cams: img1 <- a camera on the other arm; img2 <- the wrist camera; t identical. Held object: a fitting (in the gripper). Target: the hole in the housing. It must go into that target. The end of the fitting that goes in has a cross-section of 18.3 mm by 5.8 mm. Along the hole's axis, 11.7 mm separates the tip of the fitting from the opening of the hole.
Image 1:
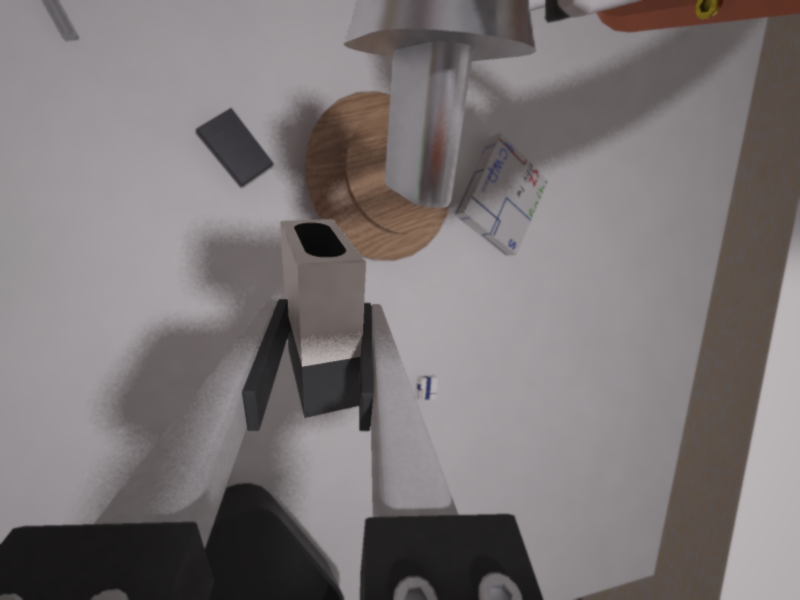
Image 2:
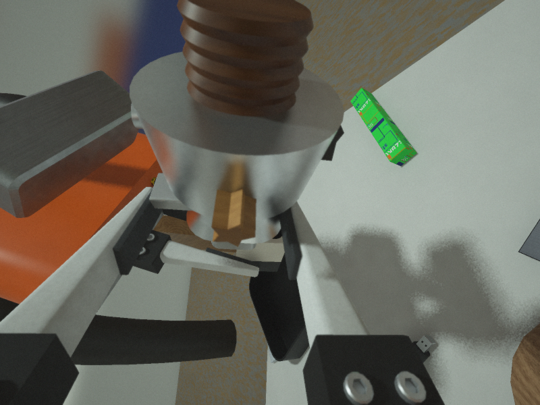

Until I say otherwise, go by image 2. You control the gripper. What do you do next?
Move the fitting 11.9 mm right and 14.5 mm away from the camera. Then slide it straight in.
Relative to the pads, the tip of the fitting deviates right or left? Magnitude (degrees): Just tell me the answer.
Left, 1°
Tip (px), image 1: [414, 193]
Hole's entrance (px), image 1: [318, 238]
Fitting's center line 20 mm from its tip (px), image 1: [429, 48]
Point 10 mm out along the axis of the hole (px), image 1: [317, 185]
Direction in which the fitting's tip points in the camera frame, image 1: [-0.09, 0.88, 0.47]
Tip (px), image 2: [234, 243]
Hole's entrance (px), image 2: [262, 231]
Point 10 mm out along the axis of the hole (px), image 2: [265, 220]
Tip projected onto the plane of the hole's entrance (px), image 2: [233, 255]
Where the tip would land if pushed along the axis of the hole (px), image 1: [407, 259]
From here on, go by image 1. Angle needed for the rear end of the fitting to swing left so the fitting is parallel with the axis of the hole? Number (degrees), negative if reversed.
0
